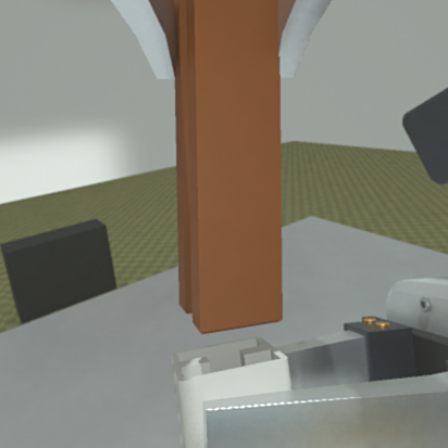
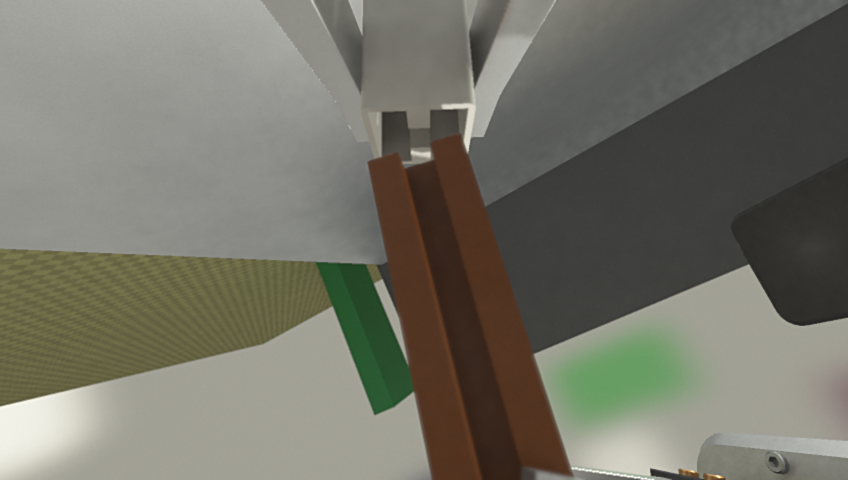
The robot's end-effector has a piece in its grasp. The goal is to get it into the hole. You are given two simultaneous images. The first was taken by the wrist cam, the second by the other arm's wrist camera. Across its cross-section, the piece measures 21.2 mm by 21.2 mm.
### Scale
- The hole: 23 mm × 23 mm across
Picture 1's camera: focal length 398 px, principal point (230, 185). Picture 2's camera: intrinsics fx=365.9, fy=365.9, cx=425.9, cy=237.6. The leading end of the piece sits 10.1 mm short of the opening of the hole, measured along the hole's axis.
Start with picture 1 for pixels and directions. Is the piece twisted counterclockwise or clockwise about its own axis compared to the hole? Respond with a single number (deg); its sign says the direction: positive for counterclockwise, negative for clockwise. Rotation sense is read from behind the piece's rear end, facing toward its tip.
8
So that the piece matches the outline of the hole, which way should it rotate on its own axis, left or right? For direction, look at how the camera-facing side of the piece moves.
left
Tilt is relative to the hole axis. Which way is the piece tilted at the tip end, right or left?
Left
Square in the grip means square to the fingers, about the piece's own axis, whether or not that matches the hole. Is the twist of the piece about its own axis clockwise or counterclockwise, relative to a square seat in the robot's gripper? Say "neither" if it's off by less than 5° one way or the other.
counterclockwise
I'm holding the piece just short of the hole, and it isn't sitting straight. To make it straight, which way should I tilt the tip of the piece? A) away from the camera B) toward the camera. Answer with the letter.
B
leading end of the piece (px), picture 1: (227, 314)
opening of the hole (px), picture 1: (224, 355)
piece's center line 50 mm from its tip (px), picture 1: (224, 124)
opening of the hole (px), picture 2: (419, 138)
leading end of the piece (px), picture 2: (421, 169)
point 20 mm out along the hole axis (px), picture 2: (422, 210)
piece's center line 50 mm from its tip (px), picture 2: (478, 384)
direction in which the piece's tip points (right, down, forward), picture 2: [-0.23, -0.90, 0.37]
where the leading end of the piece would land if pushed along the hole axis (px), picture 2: (420, 133)
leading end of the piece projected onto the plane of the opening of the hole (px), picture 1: (232, 354)
